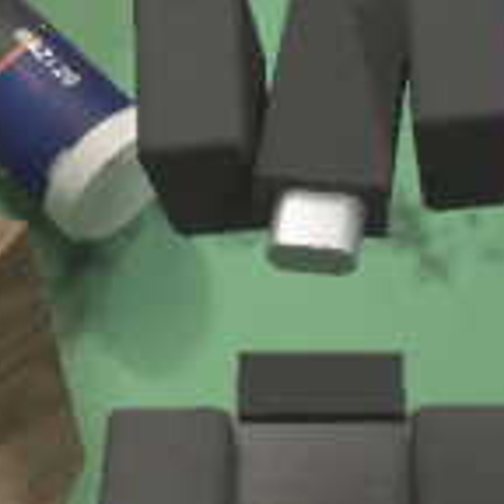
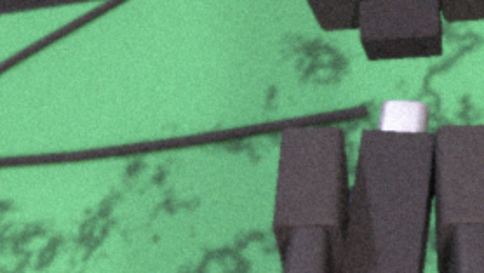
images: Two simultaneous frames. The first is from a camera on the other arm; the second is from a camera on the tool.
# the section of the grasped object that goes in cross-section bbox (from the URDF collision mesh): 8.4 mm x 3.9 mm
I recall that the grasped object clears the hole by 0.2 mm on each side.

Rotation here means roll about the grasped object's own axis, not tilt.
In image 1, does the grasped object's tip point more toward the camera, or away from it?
toward
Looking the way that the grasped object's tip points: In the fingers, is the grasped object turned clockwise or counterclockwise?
counterclockwise
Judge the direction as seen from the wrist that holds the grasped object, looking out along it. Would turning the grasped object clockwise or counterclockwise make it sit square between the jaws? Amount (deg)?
clockwise, 7°
